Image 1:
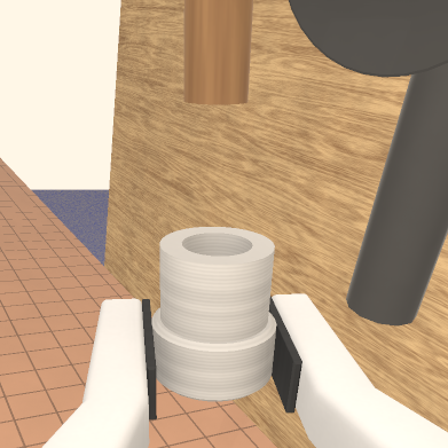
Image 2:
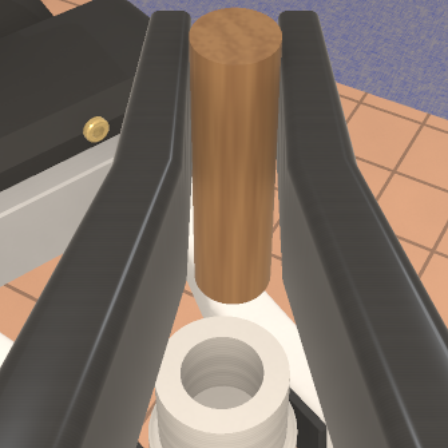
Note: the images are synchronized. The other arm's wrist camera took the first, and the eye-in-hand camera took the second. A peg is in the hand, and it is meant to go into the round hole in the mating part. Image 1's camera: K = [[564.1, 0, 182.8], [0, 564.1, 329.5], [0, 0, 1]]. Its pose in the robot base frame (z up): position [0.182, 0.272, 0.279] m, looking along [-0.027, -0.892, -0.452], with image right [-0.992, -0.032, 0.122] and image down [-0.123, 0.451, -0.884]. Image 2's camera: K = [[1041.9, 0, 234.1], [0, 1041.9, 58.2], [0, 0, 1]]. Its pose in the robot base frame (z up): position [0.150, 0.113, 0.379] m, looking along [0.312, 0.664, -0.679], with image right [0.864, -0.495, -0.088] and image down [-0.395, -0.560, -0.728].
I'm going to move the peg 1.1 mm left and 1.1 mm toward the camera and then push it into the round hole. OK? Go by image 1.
Not yet. That move goes the wrong way. Shift the peg 1.1 mm right and 1.1 mm toward the camera. Then guide it straight in.
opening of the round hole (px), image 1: x=217, y=243
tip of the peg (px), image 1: x=215, y=101
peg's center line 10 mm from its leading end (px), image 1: x=218, y=23
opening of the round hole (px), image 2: x=222, y=371
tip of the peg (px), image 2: x=232, y=273
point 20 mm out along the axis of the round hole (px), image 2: x=220, y=277
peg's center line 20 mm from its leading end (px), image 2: x=234, y=157
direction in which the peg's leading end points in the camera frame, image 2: [-0.01, 0.77, 0.63]
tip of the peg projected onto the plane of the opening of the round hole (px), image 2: x=232, y=374
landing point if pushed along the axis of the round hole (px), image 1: x=210, y=241
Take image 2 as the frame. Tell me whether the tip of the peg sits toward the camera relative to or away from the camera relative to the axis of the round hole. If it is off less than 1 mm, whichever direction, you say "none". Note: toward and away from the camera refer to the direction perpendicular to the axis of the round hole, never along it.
none
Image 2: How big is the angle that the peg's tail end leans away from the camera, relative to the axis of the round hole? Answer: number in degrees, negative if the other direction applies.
0
